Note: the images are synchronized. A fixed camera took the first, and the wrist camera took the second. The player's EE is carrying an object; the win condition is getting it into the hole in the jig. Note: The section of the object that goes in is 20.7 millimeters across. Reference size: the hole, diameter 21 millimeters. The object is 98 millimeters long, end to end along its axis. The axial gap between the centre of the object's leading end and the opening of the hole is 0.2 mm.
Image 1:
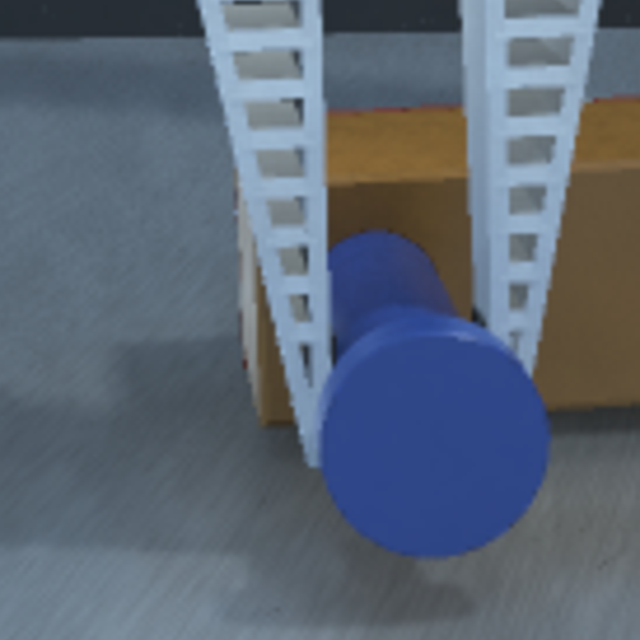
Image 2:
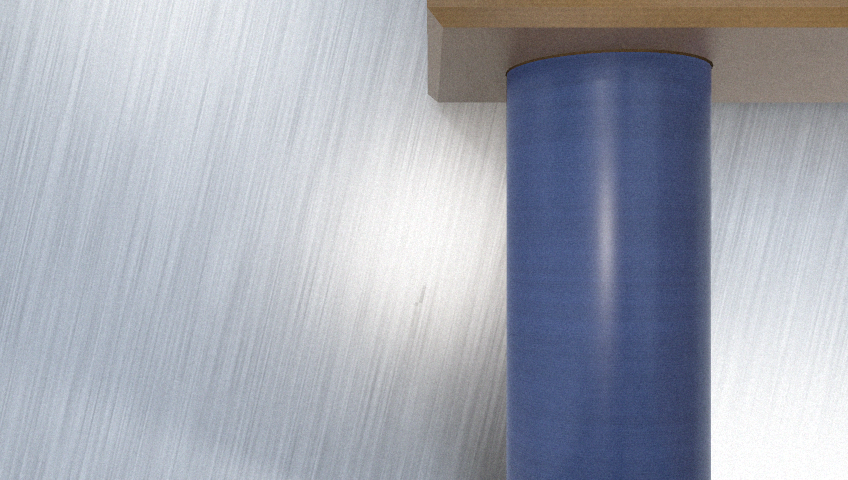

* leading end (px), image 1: (375, 296)
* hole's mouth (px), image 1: (375, 296)
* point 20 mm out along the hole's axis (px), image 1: (385, 321)
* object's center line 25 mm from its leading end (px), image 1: (388, 329)
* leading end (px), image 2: (606, 74)
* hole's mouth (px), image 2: (606, 72)
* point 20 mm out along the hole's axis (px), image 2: (606, 264)
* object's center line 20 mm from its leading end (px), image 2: (606, 266)
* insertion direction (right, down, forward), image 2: [0.00, -1.00, 0.00]
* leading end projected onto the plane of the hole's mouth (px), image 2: (606, 72)
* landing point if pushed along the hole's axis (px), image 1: (374, 296)

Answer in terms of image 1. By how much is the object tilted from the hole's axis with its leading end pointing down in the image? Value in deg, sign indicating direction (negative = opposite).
0

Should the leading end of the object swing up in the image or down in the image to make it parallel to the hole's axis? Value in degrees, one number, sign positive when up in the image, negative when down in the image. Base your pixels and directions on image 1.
0

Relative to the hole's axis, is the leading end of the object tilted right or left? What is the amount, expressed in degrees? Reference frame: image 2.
0 deg
